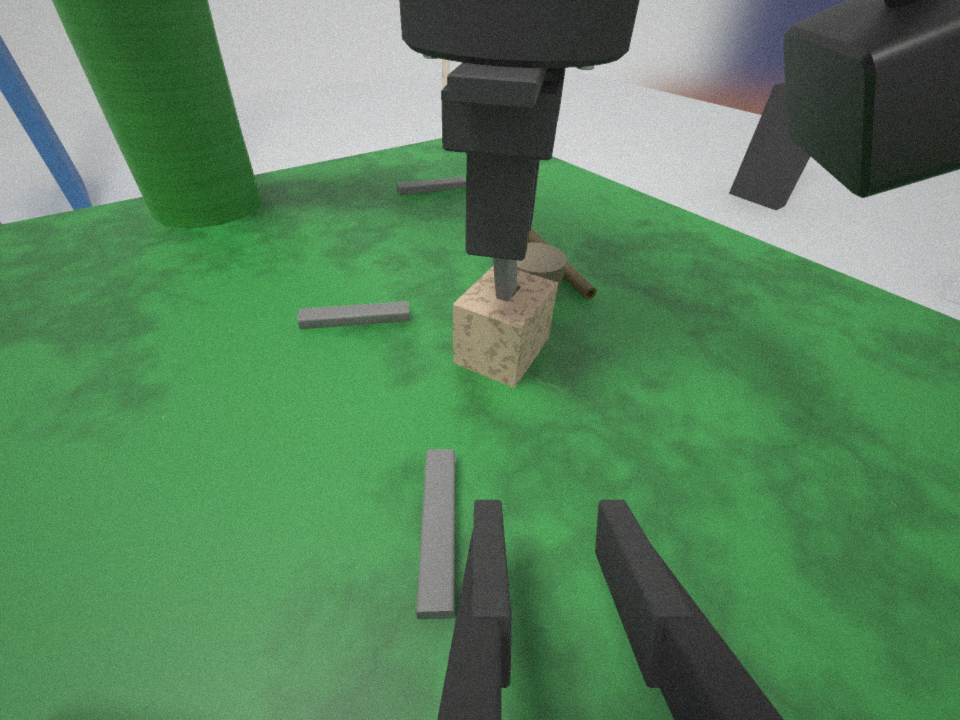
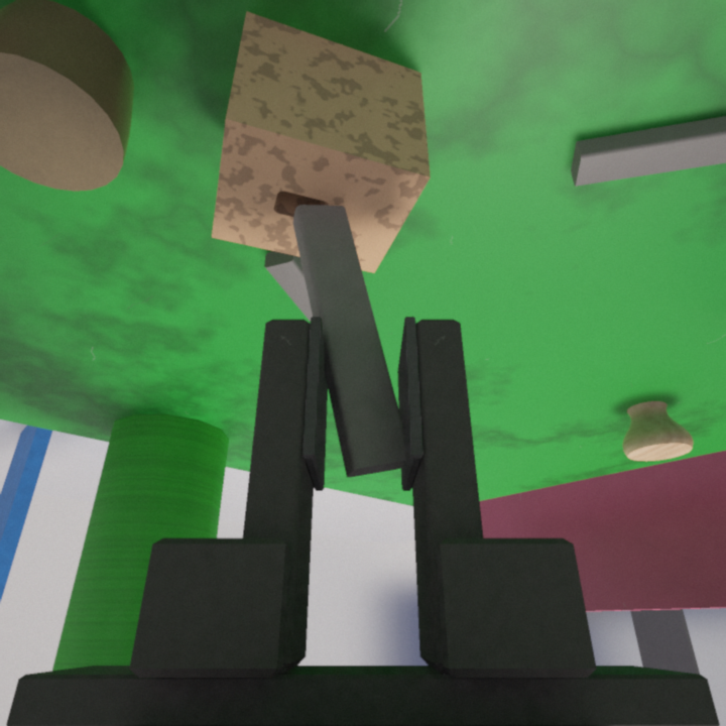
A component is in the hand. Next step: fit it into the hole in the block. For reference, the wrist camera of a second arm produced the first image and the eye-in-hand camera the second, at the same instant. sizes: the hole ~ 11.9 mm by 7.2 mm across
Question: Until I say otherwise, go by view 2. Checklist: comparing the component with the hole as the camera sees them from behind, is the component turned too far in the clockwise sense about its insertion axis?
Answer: No

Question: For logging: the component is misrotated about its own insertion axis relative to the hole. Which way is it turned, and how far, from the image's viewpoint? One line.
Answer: counterclockwise 3 degrees

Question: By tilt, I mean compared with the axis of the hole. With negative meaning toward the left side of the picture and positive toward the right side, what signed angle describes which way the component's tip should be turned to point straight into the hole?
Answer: +13°

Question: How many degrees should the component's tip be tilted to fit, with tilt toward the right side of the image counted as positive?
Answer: 13°

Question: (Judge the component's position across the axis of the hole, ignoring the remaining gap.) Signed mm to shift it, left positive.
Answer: 4.1 mm

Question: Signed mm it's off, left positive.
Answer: -4.1 mm

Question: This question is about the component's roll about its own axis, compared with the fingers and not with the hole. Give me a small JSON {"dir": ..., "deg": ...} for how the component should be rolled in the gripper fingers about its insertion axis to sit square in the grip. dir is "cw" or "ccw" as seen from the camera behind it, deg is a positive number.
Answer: {"dir": "ccw", "deg": 16}

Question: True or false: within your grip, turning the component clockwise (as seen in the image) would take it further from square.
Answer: True

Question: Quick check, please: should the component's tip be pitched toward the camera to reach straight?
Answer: No
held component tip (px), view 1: (506, 291)
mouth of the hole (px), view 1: (509, 290)
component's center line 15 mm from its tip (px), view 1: (505, 267)
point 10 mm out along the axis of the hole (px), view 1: (511, 271)
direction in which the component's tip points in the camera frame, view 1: [0.09, 0.58, 0.81]
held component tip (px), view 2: (319, 215)
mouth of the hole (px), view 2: (301, 207)
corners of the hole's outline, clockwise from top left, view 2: (278, 189), (330, 202), (322, 224), (272, 212)
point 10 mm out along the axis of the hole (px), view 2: (298, 241)
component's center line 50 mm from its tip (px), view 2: (368, 421)
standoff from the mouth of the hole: 1.5 mm
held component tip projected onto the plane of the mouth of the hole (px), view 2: (319, 210)
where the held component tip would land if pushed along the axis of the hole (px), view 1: (506, 294)

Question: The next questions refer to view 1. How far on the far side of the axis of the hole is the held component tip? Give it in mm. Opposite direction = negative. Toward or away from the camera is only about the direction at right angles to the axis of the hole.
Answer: -3.9

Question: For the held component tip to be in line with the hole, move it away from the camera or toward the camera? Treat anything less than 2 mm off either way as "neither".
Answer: away
